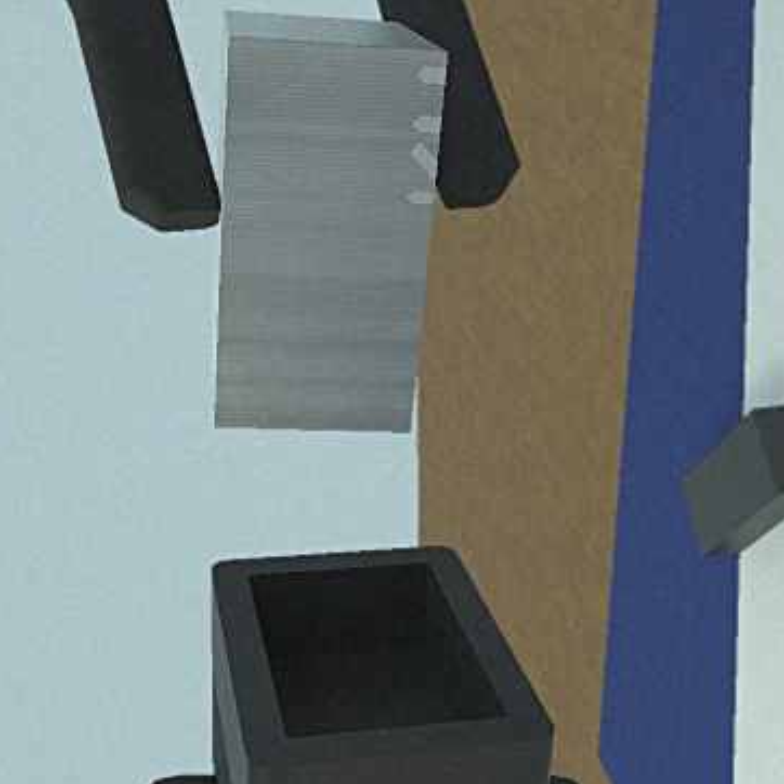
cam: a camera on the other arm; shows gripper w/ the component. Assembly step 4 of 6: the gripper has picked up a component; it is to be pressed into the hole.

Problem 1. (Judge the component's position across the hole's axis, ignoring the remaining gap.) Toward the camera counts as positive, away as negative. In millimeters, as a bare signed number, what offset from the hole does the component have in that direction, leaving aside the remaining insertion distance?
-0.8

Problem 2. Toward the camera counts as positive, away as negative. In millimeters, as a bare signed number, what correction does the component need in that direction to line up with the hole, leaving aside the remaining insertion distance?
0.8

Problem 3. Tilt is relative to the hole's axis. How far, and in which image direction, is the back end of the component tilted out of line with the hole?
2.3° to the right

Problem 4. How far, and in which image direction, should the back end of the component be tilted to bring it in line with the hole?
2.3° to the left

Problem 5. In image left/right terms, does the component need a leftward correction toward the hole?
No

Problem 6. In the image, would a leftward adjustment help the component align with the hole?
No

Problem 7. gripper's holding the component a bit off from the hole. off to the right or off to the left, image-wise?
to the left

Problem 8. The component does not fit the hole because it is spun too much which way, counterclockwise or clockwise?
clockwise

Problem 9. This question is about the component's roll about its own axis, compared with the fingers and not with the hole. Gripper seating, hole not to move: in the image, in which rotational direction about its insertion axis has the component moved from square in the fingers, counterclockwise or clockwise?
Clockwise

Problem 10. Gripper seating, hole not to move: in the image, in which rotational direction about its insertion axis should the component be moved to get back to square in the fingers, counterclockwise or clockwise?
Counterclockwise

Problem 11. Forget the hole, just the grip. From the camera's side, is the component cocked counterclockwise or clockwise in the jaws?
clockwise
